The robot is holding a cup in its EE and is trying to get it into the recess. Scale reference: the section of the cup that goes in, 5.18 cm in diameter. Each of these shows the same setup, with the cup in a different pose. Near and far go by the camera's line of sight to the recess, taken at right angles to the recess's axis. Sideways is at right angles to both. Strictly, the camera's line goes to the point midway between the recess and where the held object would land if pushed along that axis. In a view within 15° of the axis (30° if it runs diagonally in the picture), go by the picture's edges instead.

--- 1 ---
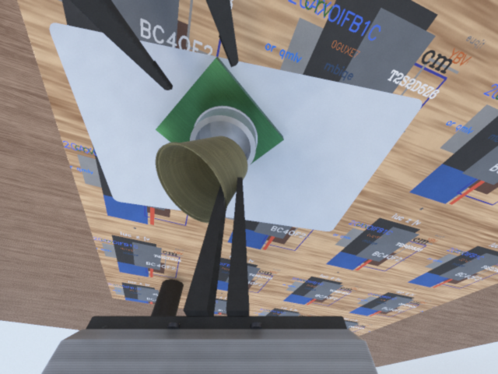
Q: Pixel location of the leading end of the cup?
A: (226, 160)

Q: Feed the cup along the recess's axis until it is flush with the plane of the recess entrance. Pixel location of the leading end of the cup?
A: (228, 148)

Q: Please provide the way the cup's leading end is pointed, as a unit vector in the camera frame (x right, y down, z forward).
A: [0.49, -0.50, 0.72]

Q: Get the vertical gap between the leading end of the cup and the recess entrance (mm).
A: 25.7

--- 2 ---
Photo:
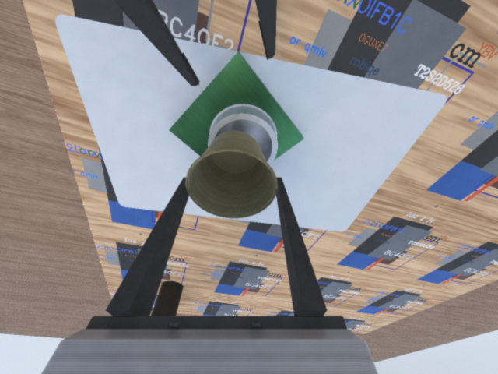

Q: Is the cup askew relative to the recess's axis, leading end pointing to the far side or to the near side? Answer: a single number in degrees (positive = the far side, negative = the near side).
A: -3

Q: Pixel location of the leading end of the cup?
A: (235, 154)

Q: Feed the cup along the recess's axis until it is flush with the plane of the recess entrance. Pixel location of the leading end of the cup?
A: (235, 149)

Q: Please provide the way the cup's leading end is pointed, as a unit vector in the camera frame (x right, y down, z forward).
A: [0.00, -0.67, 0.74]

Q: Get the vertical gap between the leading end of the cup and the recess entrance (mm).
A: 10.1

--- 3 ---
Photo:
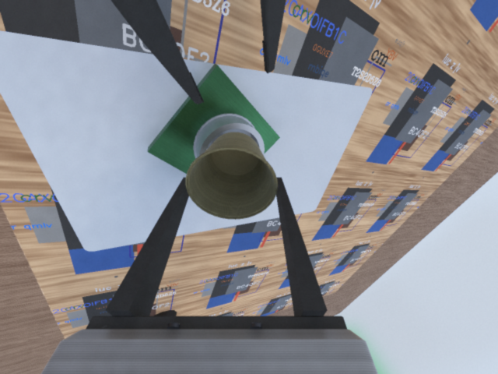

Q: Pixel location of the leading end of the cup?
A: (235, 155)

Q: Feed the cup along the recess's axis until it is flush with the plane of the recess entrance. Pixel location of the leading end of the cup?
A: (232, 151)

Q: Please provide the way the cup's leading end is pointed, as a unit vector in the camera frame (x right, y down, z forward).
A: [0.00, -0.63, 0.77]

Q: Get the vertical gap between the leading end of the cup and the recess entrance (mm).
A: 9.6

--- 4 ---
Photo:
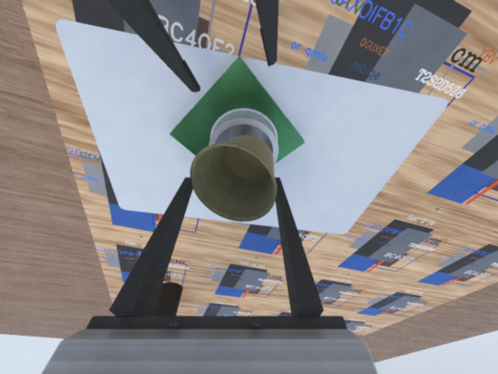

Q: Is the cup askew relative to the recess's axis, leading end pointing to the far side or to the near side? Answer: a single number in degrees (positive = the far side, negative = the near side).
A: 5

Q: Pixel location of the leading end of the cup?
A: (249, 159)

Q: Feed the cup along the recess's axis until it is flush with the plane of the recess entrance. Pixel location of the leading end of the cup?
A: (249, 155)

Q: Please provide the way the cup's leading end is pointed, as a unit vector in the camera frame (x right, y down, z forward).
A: [0.27, -0.54, 0.80]

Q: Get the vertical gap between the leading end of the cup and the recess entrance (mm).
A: 8.4

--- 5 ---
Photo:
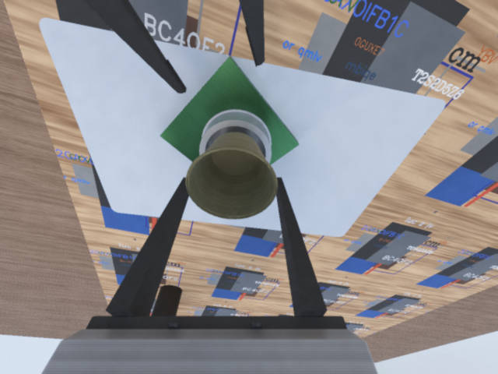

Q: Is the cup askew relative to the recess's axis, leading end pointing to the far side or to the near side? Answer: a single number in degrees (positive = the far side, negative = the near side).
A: 0

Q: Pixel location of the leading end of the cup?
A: (235, 155)

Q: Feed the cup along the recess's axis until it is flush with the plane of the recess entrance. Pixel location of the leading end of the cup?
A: (235, 155)

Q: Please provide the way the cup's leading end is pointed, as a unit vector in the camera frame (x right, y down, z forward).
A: [0.00, -0.63, 0.77]

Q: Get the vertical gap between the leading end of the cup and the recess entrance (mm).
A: 0.2
